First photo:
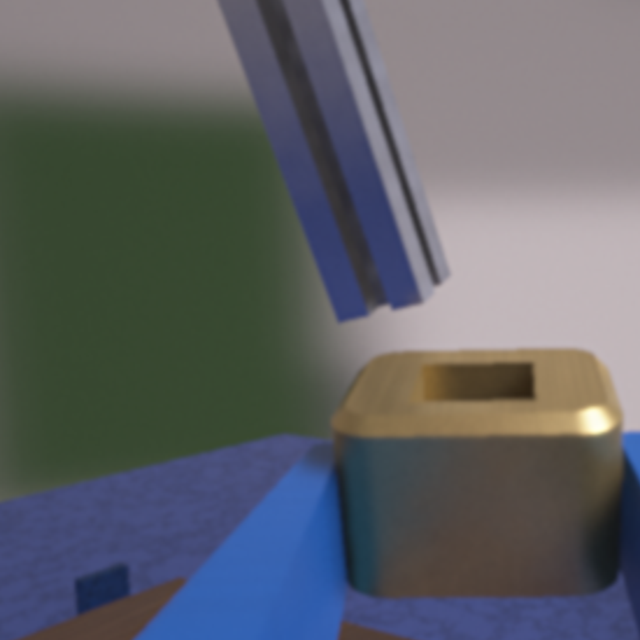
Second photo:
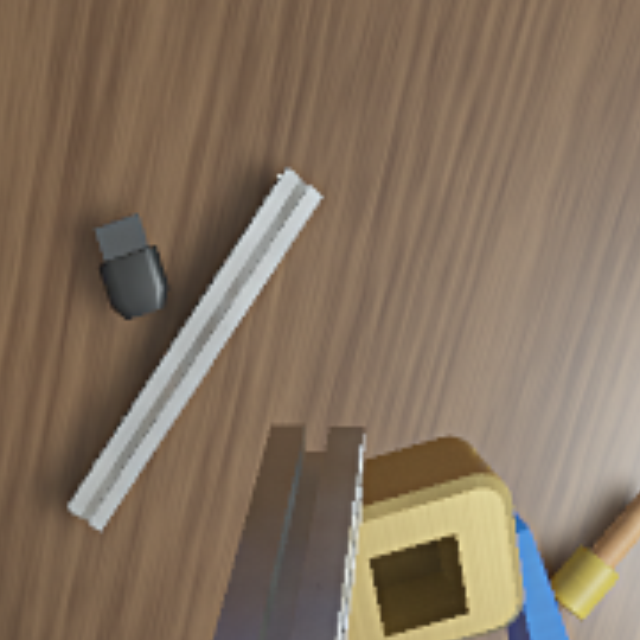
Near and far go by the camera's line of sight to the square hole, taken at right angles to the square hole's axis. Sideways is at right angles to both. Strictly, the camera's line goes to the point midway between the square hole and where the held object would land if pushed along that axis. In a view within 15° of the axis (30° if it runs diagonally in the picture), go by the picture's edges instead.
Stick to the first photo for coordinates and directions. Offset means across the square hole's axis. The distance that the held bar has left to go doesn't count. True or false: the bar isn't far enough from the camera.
False
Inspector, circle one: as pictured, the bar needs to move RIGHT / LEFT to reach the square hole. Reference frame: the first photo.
Right
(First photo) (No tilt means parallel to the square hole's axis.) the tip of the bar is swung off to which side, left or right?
right
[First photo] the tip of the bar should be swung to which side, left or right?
left
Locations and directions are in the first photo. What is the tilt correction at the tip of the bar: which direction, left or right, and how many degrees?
Left, 15°
